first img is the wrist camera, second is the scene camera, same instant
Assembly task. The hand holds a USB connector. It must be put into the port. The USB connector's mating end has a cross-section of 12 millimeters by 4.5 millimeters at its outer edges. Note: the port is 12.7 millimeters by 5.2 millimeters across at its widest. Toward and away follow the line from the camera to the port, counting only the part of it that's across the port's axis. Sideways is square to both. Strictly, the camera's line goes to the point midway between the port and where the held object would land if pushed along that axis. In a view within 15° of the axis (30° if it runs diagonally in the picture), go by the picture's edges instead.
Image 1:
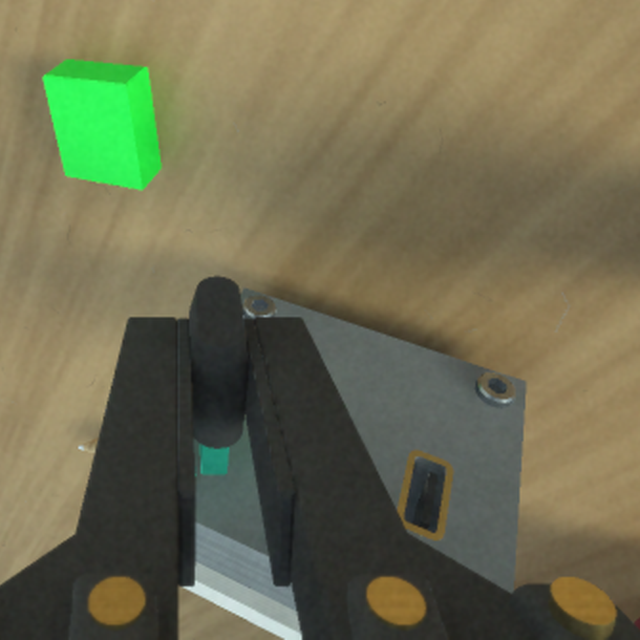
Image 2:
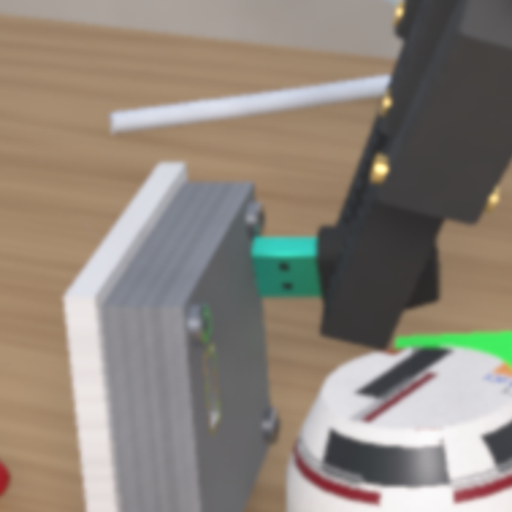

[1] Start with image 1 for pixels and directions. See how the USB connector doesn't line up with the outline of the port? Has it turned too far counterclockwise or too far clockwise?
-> counterclockwise
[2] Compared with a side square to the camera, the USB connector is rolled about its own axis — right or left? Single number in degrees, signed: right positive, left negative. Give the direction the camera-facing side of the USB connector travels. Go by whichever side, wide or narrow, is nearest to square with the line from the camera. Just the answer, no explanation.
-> 5
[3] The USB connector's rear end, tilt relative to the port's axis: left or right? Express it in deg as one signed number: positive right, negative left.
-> -1
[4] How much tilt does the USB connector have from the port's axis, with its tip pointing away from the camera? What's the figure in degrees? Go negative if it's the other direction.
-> -1
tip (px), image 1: (212, 443)
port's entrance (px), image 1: (425, 492)
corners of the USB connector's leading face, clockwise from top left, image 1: (198, 414), (223, 414), (227, 475), (200, 475)
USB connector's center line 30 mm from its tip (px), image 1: (218, 324)
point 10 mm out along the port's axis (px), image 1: (439, 459)
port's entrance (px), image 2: (211, 388)
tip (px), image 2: (256, 267)
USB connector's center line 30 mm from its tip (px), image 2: (420, 269)
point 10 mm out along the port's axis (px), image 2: (270, 388)
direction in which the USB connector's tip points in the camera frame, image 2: [-1.00, -0.01, 0.04]
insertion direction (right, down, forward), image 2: [-1.00, 0.00, 0.06]
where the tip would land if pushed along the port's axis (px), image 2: (249, 267)
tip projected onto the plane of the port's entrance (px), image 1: (212, 447)
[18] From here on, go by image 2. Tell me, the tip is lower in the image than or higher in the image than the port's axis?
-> higher
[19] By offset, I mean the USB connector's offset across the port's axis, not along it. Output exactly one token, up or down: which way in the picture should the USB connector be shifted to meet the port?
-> down
